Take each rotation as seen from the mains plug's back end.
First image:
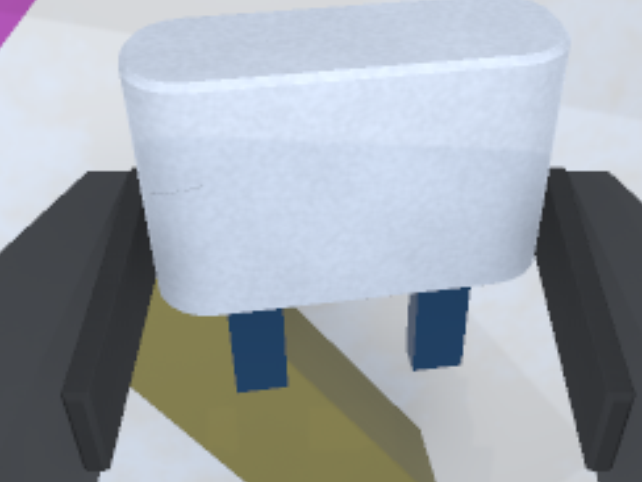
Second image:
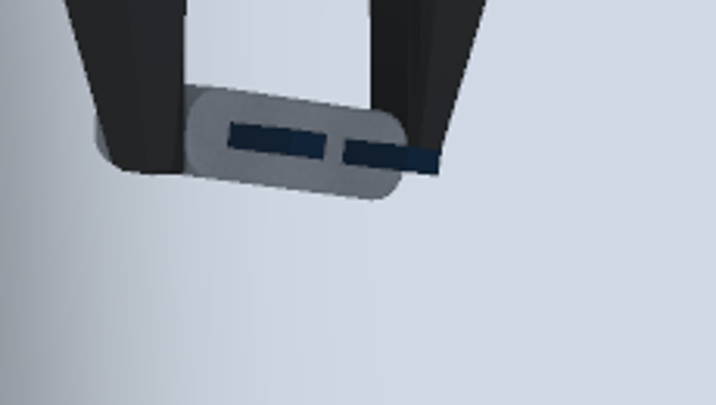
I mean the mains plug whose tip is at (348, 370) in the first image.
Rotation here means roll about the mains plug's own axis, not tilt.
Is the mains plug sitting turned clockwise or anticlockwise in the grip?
Anticlockwise
